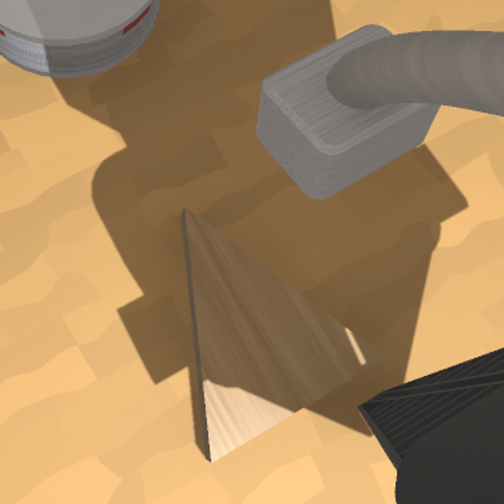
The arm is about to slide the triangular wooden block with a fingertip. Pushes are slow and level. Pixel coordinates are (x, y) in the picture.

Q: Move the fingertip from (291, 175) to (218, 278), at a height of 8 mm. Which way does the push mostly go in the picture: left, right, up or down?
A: down

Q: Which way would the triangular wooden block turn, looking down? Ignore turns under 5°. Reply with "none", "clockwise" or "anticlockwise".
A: anticlockwise
